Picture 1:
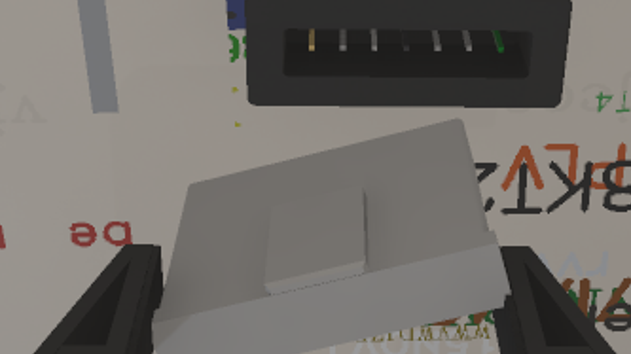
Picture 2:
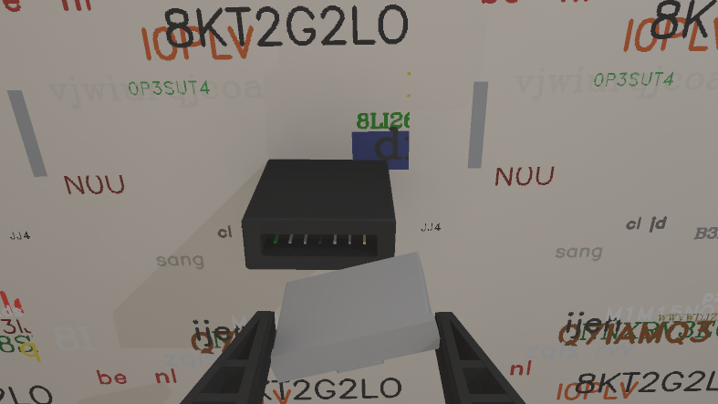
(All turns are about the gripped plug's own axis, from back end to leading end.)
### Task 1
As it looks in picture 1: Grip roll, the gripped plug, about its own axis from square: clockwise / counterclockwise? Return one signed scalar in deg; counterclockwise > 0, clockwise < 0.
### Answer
16

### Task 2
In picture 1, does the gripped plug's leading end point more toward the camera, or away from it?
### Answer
away

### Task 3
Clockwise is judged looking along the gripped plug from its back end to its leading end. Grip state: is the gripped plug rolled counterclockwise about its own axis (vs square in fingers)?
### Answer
yes

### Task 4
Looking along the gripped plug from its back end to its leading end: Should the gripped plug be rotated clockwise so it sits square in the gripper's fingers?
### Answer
yes
